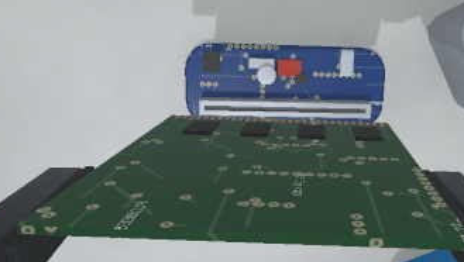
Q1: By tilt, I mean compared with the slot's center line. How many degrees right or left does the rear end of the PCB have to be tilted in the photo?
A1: 5° right.
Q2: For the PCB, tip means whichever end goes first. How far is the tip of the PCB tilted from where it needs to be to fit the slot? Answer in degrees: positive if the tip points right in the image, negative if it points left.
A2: +5°
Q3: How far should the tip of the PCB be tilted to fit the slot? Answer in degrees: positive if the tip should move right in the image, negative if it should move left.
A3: -5°
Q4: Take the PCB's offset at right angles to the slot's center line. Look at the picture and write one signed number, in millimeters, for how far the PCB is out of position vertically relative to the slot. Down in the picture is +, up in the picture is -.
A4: -5 mm
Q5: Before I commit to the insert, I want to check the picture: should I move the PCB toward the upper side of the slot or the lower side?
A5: Move it toward the lower side in the picture.
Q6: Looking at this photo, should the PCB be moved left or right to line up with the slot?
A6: It should be moved right.
